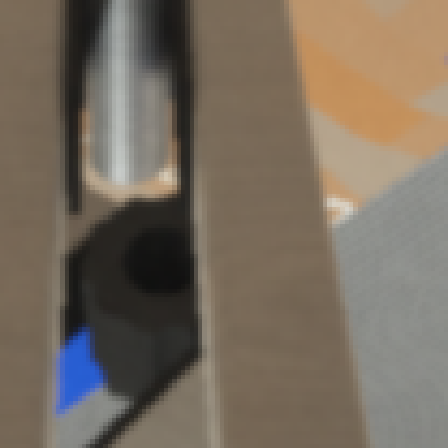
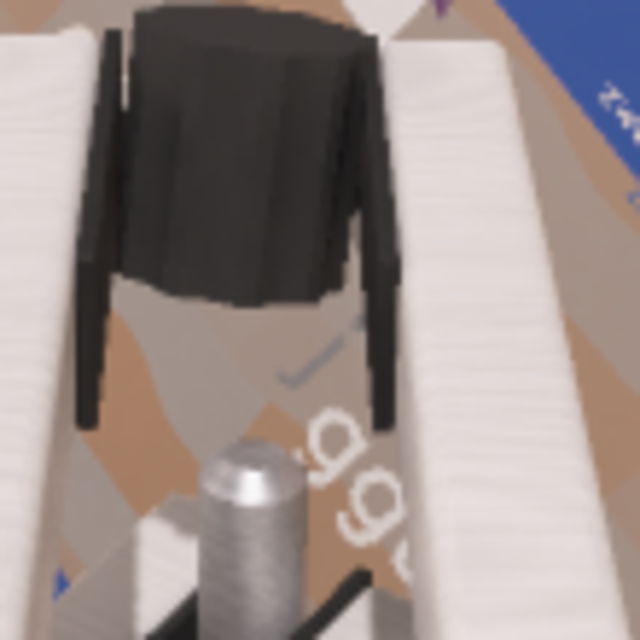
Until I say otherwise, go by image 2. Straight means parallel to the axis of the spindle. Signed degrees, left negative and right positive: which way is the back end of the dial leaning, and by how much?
+6°
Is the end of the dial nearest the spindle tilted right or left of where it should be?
left
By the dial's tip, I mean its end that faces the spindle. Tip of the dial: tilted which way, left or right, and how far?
6° to the left
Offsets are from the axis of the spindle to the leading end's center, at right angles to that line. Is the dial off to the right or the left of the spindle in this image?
The left
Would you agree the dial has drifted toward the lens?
No
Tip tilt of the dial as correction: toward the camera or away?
As correction, the tip should be tilted 10° away from the camera.
